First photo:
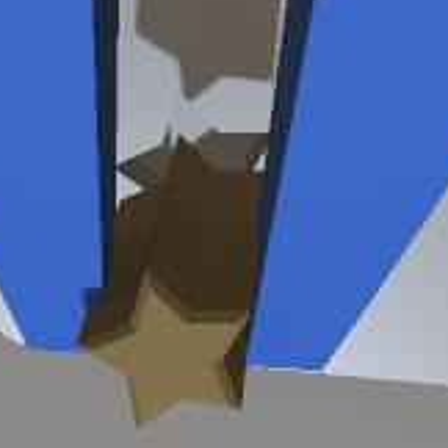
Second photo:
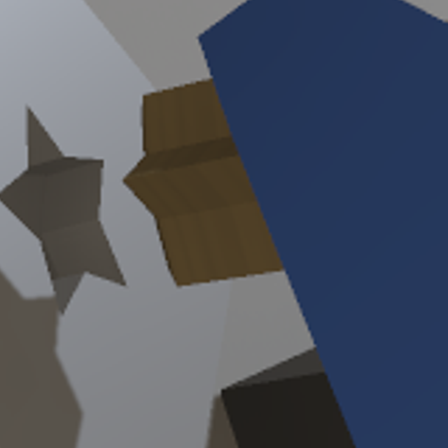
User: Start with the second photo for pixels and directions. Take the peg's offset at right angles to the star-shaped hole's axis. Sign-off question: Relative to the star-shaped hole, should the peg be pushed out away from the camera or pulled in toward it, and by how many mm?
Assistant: Out away from the camera, 1 mm
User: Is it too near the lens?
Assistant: Yes
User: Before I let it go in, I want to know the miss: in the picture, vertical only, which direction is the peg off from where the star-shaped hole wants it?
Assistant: Down
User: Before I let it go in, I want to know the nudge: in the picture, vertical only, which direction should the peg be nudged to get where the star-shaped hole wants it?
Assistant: Up
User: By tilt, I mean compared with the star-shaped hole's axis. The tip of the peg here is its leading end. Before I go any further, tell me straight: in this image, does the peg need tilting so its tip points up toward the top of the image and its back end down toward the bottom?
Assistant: No
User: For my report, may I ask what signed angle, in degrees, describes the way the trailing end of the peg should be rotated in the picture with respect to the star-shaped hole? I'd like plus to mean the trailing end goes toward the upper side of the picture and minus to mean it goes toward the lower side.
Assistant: +3°
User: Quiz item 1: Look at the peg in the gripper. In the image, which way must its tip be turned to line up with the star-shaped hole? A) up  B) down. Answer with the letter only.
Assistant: B
